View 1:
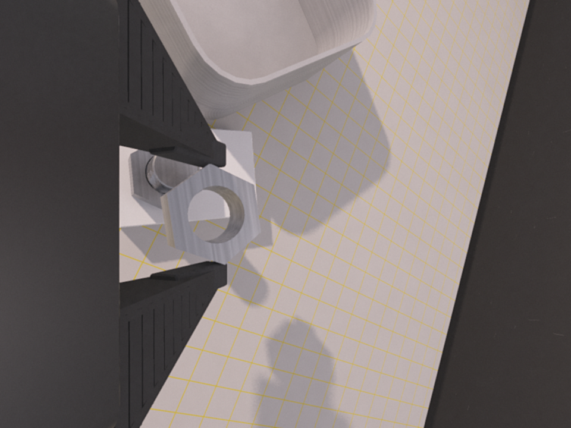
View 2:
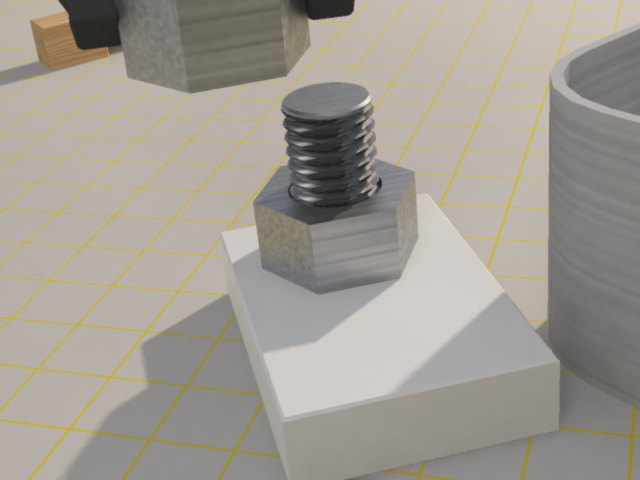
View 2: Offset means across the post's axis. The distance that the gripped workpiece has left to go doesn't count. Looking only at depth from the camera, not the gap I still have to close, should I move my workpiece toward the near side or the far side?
Toward the far side.
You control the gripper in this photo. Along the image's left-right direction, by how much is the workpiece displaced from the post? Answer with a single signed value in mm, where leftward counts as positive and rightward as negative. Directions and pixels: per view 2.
+20.4 mm
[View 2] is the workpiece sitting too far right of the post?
no
